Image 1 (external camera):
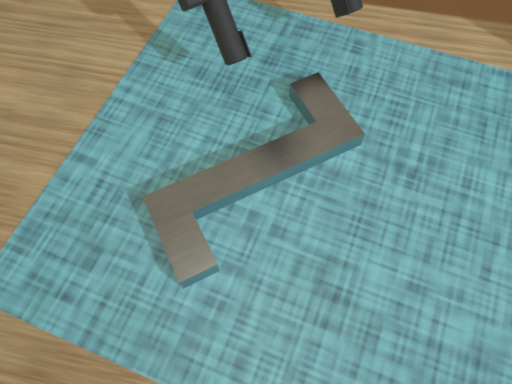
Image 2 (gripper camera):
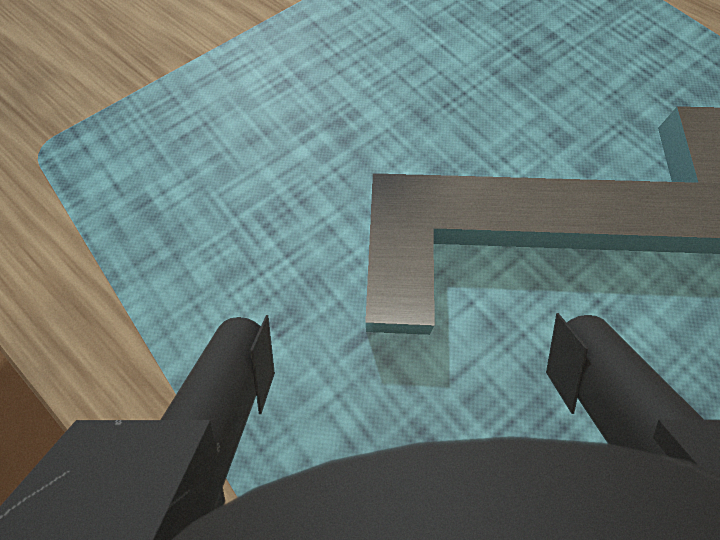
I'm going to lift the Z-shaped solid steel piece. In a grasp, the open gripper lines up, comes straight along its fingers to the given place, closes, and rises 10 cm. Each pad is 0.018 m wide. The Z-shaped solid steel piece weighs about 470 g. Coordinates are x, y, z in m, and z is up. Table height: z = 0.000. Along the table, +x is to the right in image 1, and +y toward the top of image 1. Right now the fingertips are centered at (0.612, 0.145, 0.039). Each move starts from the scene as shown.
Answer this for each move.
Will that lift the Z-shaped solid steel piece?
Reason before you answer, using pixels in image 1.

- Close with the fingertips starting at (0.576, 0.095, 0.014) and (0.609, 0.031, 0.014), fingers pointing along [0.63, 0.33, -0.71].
Open fingertips: (239, 123) and (295, 214)
Their height above the table: 0.014 m
Way in: clear.
The fingers overlap it by 0.007 m from their tips.
Width at the pads: 0.022 m
Once gripped, the pads press on it head-on.
Weight: about 470 g
Center of mass: (257, 169)
The pads can hold that.
Answer: Yes

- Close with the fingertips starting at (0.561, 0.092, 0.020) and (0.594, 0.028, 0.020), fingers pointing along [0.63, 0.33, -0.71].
Open fingertips: (215, 122) and (269, 215)
Their height above the table: 0.020 m
Way in: clear.
Between the pads: nothing. They close 0.001 m to the side of it.
Answer: No

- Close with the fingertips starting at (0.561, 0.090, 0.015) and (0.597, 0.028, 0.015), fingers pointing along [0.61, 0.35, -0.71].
Open fingertips: (216, 128) and (275, 218)
Their height above the table: 0.015 m
Way in: clear.
The fingers overlap it by 0.005 m from their tips.
Width at the pads: 0.022 m
Once gripped, the pads press on it head-on.
Weight: about 470 g
Center of mass: (257, 169)
The pads can hold that.
Answer: Yes
